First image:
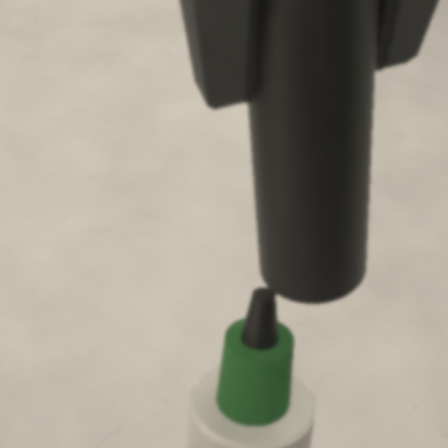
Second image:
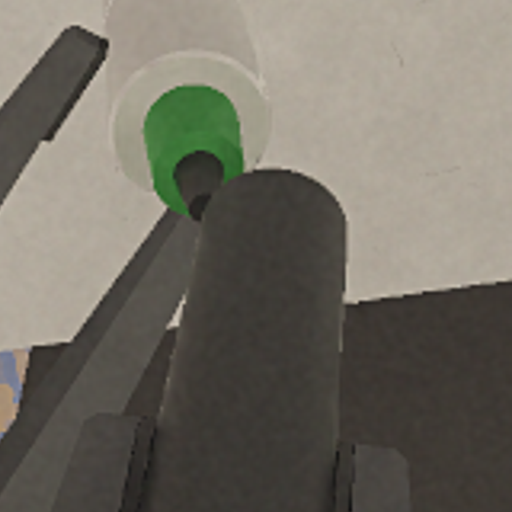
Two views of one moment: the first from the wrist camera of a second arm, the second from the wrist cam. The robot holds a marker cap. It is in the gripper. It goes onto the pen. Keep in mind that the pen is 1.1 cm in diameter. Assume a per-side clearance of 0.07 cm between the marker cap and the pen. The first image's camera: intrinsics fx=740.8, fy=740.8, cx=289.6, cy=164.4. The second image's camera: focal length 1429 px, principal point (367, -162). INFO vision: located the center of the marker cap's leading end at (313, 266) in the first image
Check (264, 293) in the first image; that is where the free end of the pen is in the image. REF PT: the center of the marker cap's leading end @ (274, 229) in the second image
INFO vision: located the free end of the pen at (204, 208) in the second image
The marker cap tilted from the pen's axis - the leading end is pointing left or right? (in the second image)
right
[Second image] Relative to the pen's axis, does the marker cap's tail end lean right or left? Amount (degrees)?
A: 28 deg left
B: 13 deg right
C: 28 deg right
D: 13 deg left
D
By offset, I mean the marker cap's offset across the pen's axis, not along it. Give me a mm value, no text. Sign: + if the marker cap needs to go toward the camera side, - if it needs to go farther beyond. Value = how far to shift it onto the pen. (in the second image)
2.2
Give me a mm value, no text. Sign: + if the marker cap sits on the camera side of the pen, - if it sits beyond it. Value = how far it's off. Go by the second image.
-2.2
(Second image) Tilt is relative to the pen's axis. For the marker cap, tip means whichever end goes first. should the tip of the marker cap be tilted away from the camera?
yes
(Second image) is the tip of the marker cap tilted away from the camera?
no
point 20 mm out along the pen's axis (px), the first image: (278, 162)
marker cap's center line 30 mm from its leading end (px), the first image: (310, 75)
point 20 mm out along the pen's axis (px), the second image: (222, 318)
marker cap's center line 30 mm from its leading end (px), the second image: (244, 450)
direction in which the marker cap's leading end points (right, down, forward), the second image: [0.02, -0.34, 0.94]
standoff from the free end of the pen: 3.5 mm
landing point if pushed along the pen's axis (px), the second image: (270, 212)
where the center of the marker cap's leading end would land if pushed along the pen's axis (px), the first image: (310, 287)
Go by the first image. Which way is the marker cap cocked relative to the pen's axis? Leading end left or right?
right
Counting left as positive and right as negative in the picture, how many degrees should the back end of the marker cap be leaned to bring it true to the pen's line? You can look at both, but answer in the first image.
-7°
